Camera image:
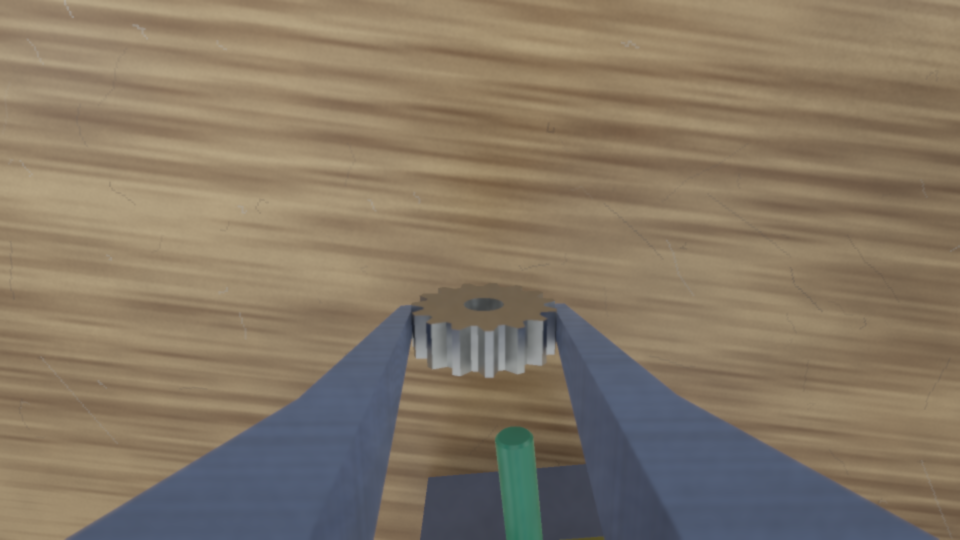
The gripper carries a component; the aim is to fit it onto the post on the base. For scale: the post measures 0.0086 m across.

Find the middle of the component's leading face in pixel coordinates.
(484, 345)
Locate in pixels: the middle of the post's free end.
(513, 435)
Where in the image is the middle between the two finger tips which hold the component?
(482, 311)
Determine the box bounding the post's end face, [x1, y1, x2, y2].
[497, 426, 530, 445]
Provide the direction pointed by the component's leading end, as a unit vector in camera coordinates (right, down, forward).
[0.01, 0.96, 0.28]
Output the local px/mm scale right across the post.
4.5
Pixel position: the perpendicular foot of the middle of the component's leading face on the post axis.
(506, 363)
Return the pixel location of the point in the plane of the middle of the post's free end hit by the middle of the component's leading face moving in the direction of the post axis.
(491, 414)
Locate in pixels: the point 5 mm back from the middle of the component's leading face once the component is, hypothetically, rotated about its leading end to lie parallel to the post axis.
(481, 325)
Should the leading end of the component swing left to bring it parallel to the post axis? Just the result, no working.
No
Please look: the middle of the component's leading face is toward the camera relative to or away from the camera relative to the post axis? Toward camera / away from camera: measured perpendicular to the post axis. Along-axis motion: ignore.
Away
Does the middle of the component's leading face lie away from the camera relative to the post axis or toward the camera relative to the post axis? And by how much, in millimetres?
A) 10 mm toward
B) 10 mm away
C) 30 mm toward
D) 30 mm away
B
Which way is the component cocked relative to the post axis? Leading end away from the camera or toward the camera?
Toward
